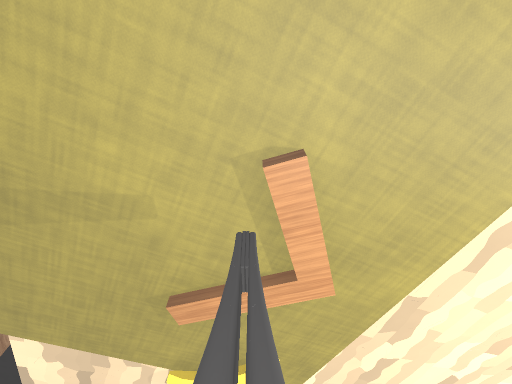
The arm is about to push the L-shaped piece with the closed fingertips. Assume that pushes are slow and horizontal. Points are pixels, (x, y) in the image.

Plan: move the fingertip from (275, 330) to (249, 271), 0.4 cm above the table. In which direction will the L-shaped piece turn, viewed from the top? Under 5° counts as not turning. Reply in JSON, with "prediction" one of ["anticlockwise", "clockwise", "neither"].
{"prediction": "clockwise"}
